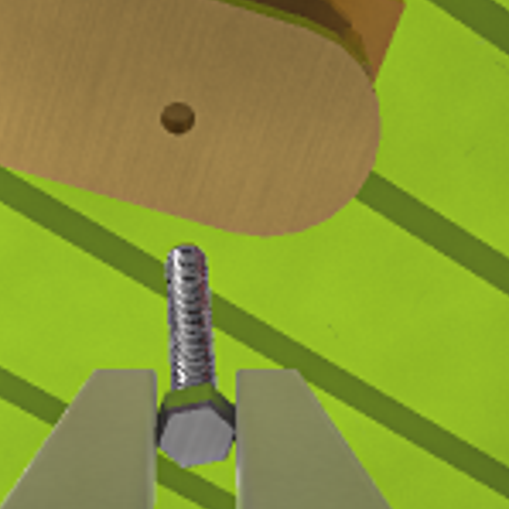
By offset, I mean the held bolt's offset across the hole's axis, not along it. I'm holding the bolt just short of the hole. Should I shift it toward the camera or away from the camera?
I should shift it away from the camera.
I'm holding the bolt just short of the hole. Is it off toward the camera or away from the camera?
It's off toward the camera.
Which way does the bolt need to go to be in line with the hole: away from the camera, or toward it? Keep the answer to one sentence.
It needs to go away from the camera.
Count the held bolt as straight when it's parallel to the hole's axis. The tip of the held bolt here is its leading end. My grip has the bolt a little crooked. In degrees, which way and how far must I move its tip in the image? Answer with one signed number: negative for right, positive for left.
-2.2°
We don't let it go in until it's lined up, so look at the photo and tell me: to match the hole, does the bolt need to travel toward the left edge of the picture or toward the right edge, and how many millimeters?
Toward the left edge, 1.3 mm
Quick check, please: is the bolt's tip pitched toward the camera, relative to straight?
Yes
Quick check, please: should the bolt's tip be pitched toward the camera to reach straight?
No
